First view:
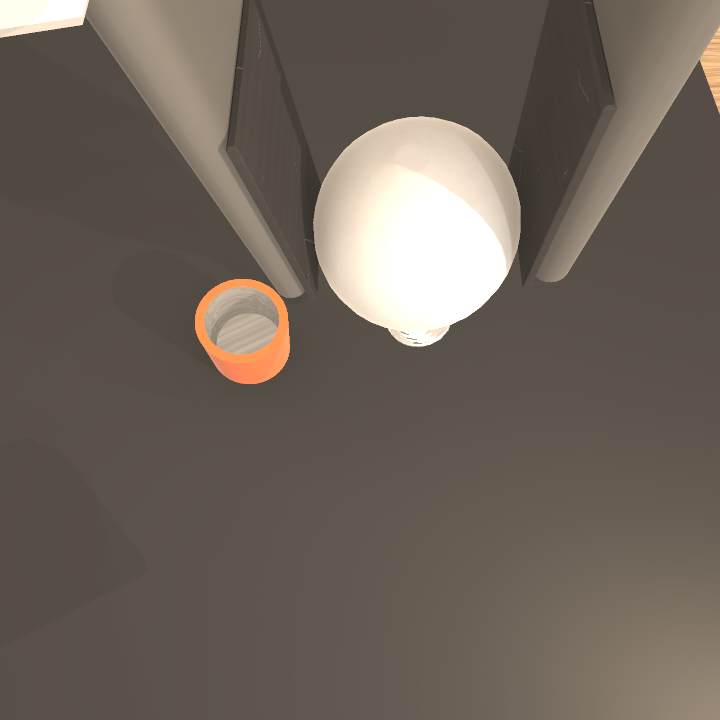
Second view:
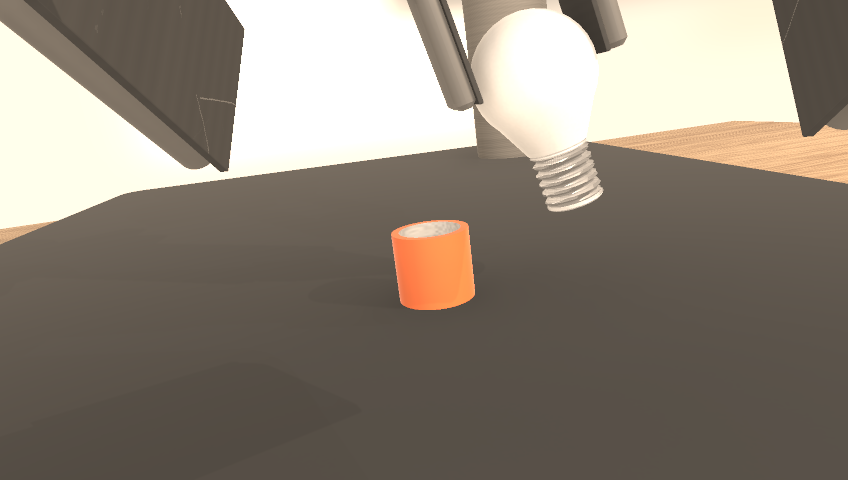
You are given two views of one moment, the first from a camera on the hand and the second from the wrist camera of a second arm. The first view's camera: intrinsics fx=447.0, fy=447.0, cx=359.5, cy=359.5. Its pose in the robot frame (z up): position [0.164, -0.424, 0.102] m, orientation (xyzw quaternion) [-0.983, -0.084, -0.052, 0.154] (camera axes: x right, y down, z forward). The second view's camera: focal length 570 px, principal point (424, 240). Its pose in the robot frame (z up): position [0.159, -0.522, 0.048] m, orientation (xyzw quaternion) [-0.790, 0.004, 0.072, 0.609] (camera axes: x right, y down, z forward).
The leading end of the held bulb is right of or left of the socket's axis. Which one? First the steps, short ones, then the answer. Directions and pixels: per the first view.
Leading end at (417, 316), socket at (242, 319)
Gap along the axis ≈ 1.8 mm
Pushed straight in, it lands at (415, 320)
Its miss has a component of 170.9 px right
Scale that way ≈ 4.87 px/mm
Offset = 170.9 / 4.87 = 35.1 mm
So: Right
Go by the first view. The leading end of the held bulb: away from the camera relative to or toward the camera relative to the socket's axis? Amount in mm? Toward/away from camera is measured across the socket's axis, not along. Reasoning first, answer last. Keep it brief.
The first view: leading end at (417, 316), socket at (242, 319)
The second view: leading end at (575, 200), socket at (429, 229)
Let g be the gap along the axis, d the offset away from the first view's camera, and s the offset to the right in the first view
s ≈ 35.1 mm
In the first view it looks -9.3 mm out along the axis: 0.39 g + 0.81 d - 0.44 s = -9.3
In the second view it looks 2.6 mm out along the axis: 0.97 g + 0.23 d - 0.02 s = 2.6
Solving: g = 1.8 mm, d = 6.7 mm
So: 6.7 mm away
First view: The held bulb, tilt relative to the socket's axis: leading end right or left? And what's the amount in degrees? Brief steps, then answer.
Leading end at (417, 316)
30 mm back along its center line: (414, 235)
If it were straight, that would be at (469, 236)
The difference has a component of 53.7 px left
At about 6.84 px/mm, that's 53.7 / 6.84 = 7.9 mm
Its back end leans asin(7.9 / 30) = 15° that way, so its leading end points right
So: 15 deg right
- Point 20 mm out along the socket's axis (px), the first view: (226, 272)
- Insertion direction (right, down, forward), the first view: [-0.13, 0.29, 0.95]
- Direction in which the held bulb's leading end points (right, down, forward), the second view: [0.38, 0.90, 0.24]
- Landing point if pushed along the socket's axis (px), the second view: (575, 208)
